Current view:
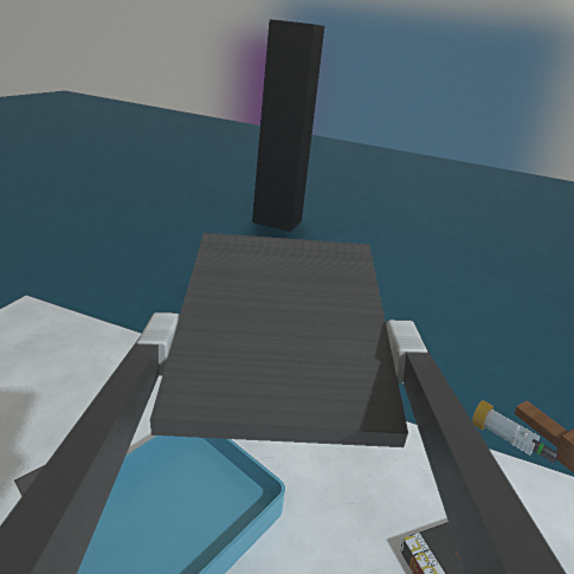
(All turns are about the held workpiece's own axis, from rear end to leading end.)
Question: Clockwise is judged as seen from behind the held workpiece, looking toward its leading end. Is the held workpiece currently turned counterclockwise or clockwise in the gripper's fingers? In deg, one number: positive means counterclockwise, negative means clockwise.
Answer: -2.6
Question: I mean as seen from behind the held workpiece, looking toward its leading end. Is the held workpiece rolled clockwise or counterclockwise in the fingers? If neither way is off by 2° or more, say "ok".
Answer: Clockwise
